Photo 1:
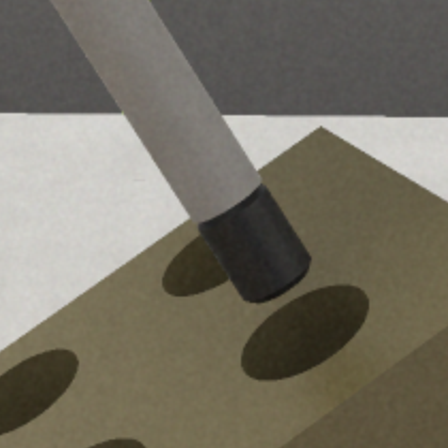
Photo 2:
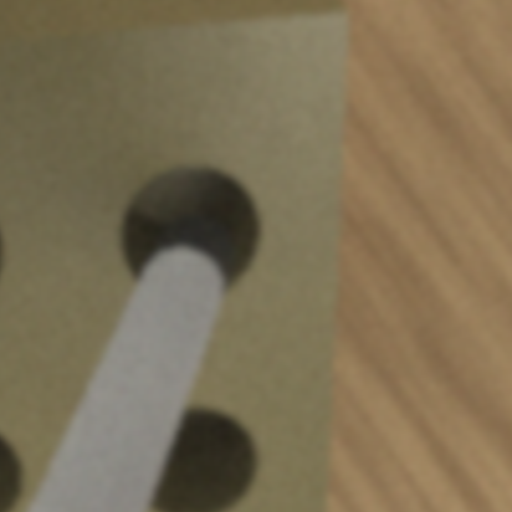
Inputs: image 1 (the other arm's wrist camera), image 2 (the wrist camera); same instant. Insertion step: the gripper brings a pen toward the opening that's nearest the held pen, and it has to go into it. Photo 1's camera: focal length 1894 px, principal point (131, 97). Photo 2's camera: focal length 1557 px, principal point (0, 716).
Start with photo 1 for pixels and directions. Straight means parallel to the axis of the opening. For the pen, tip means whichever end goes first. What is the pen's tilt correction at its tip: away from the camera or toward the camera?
The tip needs 11° away from the camera.
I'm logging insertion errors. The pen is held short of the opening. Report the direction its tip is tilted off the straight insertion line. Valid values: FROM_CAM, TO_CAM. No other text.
TO_CAM
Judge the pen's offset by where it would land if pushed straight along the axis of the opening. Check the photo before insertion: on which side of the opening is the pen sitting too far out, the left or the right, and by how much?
The right, 0.6 mm
